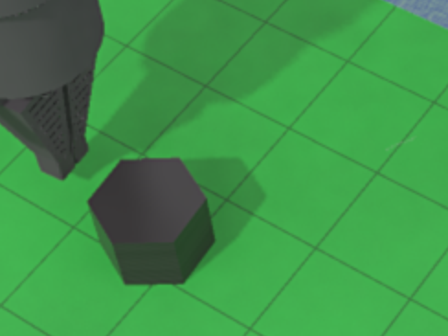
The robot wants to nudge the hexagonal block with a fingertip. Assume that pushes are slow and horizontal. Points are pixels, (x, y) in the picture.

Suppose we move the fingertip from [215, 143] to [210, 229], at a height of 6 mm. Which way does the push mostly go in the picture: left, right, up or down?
down

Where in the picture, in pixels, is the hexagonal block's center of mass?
[152, 221]

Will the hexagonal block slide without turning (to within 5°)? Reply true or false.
false
